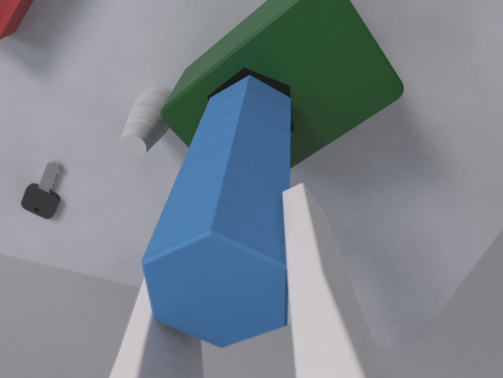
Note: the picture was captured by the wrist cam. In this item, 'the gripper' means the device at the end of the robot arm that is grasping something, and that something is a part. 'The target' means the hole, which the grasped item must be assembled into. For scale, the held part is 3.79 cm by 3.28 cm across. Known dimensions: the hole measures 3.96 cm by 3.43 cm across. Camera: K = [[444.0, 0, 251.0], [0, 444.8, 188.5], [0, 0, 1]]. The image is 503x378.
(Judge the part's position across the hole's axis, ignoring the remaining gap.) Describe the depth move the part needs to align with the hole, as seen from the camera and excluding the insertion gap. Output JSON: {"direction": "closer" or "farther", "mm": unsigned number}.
{"direction": "closer", "mm": 1}
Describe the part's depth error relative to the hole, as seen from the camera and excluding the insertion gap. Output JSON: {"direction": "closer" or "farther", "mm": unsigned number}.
{"direction": "farther", "mm": 1}
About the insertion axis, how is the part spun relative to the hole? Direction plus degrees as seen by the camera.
CW 7°
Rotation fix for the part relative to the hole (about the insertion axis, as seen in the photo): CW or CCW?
CCW
